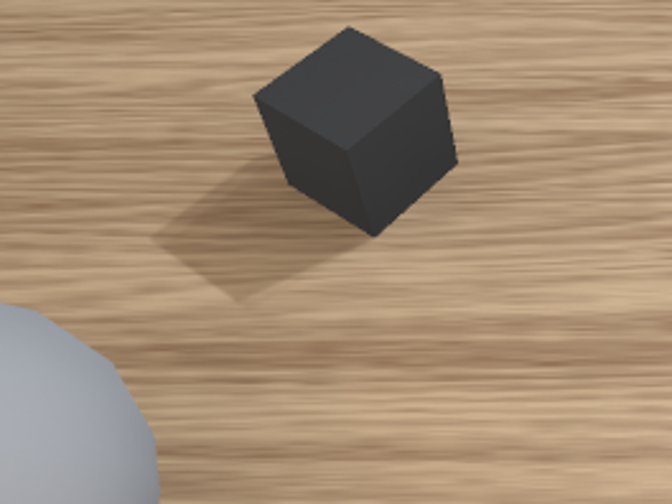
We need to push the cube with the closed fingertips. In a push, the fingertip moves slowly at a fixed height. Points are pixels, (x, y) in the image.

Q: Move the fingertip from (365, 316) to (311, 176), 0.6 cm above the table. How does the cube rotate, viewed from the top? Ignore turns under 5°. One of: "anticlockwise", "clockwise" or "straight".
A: clockwise

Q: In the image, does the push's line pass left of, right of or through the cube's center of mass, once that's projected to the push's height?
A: Left of it

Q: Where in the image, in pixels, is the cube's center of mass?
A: (361, 131)

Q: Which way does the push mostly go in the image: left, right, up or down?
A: up
